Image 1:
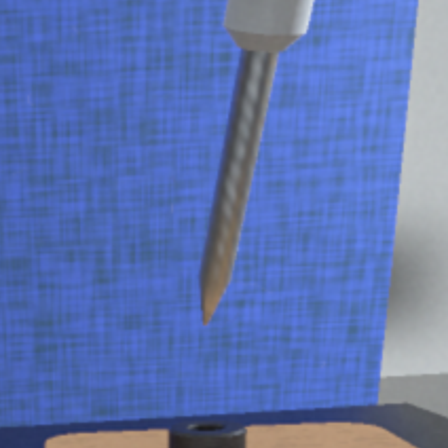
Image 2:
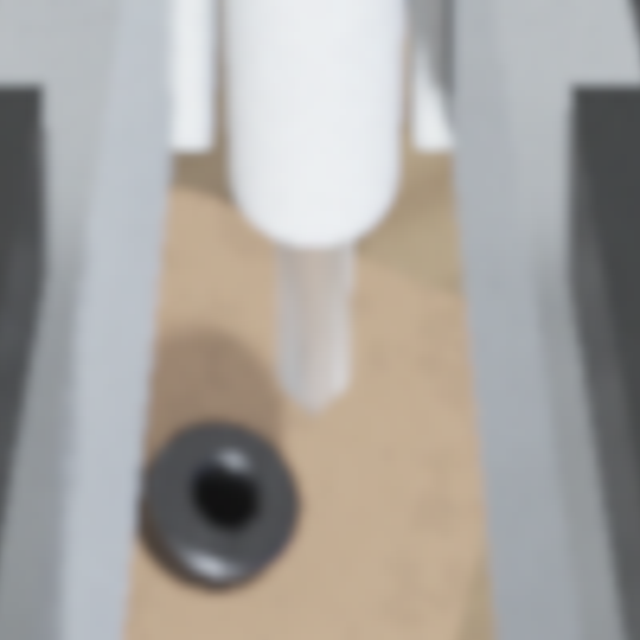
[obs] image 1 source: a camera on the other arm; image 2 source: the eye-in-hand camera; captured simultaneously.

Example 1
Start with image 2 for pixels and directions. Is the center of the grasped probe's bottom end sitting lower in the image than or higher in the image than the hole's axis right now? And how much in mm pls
0 mm

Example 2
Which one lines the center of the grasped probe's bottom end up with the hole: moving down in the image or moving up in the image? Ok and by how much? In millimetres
0 mm

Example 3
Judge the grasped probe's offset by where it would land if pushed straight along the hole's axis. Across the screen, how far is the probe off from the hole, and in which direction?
1 mm to the right

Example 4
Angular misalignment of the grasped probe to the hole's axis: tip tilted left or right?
Right

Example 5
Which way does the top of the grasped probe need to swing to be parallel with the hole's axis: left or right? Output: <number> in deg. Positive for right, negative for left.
+19
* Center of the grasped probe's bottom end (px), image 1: [205, 324]
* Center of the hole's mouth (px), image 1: [207, 427]
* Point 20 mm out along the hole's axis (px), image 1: [212, 282]
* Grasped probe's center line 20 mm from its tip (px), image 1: [235, 174]
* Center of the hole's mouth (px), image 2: [227, 493]
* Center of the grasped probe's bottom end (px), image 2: [314, 411]
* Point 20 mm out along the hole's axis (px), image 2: [324, 377]
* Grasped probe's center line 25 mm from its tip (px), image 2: [313, 248]
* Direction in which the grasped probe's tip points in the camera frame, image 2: [0.00, 0.54, 0.84]
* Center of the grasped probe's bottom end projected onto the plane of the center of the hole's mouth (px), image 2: [245, 492]
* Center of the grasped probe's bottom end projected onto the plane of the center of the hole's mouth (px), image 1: [201, 425]
